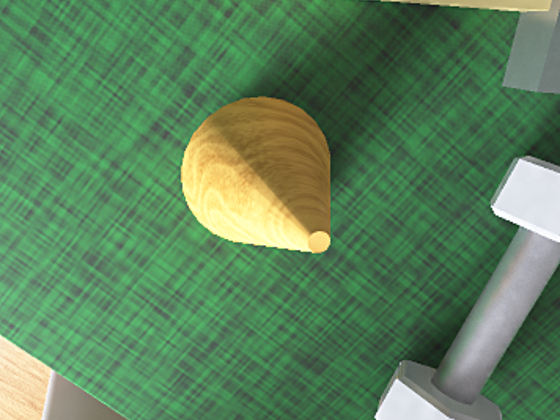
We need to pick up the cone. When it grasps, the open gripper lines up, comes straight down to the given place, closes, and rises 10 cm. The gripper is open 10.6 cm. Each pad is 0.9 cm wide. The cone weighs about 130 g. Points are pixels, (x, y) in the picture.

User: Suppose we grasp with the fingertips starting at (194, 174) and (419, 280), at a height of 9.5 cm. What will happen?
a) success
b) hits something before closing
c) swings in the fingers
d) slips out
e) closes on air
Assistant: a
